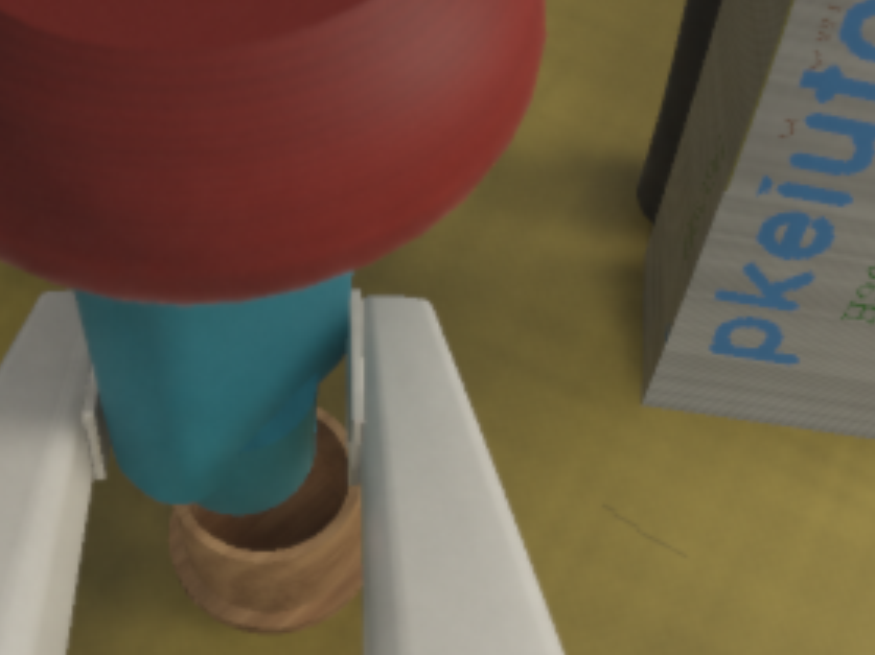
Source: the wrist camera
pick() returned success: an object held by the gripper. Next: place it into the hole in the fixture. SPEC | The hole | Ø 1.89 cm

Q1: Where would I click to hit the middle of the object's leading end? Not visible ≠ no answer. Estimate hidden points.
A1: (239, 447)

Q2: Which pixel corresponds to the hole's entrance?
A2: (265, 474)

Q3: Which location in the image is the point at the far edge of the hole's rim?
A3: (255, 404)

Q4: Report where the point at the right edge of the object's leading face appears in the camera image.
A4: (310, 439)

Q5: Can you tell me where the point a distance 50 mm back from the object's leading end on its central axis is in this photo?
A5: (213, 151)

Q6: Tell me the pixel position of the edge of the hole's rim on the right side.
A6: (348, 464)

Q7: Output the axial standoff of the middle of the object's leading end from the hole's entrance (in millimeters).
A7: 3.9 mm

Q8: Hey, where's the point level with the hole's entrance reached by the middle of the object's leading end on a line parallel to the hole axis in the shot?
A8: (241, 465)

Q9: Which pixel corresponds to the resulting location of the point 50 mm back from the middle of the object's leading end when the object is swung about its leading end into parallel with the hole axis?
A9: (193, 109)

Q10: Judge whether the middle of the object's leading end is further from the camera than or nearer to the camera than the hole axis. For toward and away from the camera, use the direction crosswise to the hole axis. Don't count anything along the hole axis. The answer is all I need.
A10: further

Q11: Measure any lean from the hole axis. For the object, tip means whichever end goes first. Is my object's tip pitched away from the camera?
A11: Yes.

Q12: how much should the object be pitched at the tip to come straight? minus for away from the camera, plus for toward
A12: +5°
